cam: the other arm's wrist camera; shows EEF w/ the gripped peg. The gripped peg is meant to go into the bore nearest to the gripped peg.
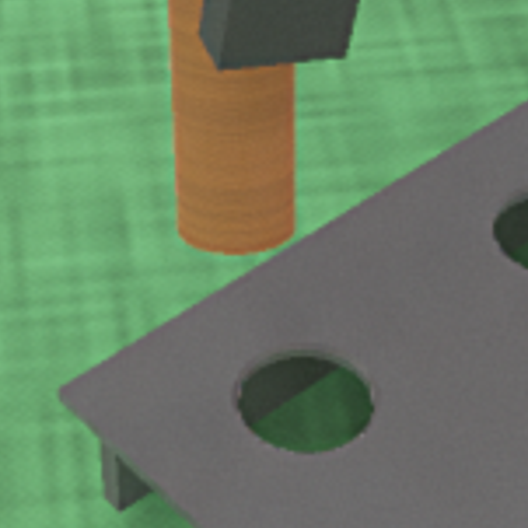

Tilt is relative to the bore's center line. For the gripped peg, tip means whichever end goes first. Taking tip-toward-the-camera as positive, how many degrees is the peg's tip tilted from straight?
16 degrees

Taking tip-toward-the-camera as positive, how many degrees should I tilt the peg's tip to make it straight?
-16 degrees

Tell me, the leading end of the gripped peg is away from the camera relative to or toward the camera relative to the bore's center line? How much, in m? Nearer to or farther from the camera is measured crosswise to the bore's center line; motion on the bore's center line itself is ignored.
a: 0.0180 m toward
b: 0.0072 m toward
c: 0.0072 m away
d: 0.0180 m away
c

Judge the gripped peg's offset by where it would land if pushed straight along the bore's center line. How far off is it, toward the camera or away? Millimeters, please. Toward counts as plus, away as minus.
-7.2 mm

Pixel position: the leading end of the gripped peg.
(236, 226)

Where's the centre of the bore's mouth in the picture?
(306, 396)

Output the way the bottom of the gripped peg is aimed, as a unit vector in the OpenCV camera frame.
[0.03, 0.85, 0.52]

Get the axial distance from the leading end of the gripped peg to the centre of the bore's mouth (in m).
0.0176 m

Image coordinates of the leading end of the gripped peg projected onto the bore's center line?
(312, 279)

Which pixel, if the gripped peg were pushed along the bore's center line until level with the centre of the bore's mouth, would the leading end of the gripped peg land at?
(235, 343)

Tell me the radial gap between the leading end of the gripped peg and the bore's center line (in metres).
0.0105 m
